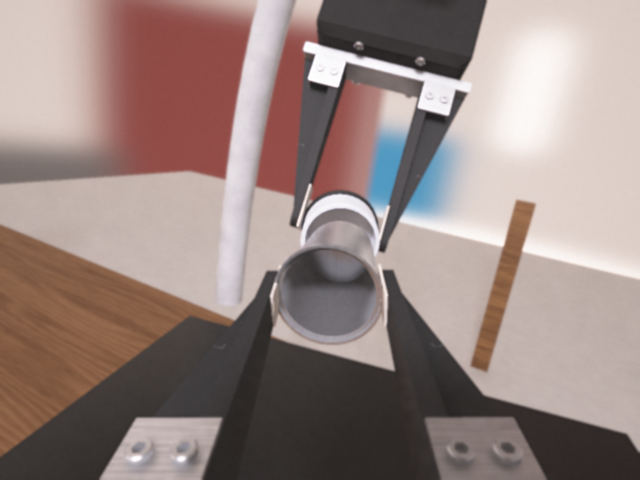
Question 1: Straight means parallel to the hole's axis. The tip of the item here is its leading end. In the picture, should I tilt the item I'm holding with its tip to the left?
Yes
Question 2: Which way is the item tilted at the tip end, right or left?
Right
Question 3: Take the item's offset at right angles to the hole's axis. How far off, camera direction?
4.0 mm too close to the camera.
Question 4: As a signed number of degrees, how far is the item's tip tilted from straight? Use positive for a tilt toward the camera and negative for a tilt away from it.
-2°
